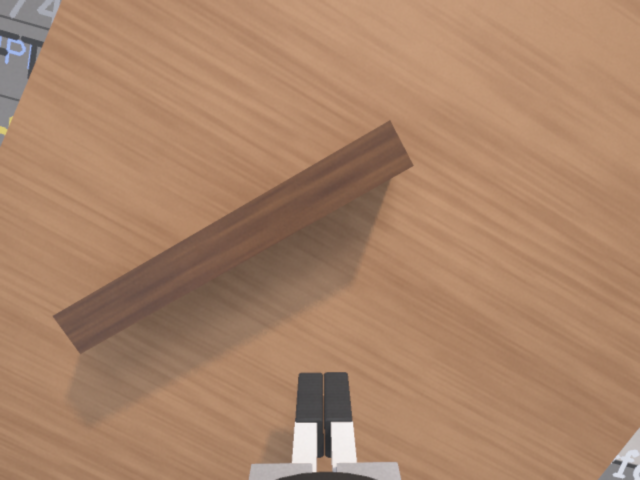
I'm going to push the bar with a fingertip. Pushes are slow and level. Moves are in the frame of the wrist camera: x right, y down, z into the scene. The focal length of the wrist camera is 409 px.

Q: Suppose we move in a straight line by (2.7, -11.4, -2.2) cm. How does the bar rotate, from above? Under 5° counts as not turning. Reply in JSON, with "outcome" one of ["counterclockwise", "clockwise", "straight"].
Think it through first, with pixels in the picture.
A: The push goes from (323, 389) to (404, 68).
In the picture, it goes mostly up.
The center of mass is at (236, 235). Projected to the push's height, it's at (231, 239).
The push's line passes right of the center of mass.
Pushing up, right of the center of mass, turns it counterclockwise.
Answer: {"outcome": "counterclockwise"}
